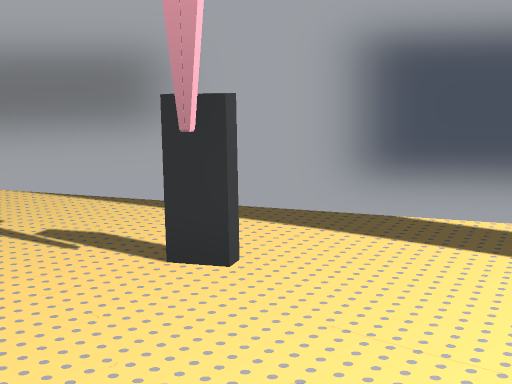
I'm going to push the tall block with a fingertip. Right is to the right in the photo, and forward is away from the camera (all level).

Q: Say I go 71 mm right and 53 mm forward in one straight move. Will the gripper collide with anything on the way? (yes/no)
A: yes
